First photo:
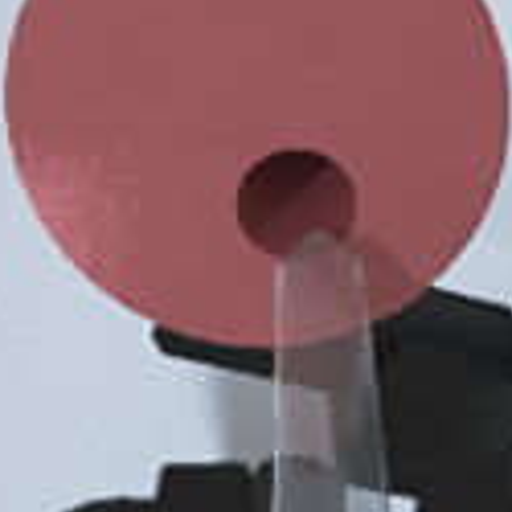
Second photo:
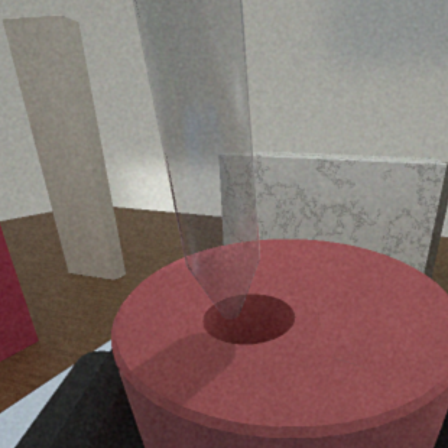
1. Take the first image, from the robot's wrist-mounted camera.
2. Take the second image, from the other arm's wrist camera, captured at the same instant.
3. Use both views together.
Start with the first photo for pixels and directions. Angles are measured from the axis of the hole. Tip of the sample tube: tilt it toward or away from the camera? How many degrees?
Away, 2°
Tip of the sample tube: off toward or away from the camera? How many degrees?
Toward, 2°
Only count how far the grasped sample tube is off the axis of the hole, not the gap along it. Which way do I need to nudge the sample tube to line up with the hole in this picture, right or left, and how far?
Left, 2.1 mm
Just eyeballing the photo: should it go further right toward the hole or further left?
It should go further left.
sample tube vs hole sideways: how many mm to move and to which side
2.1 mm, left
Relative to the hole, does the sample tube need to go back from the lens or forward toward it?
Forward toward the lens, 2.8 mm.
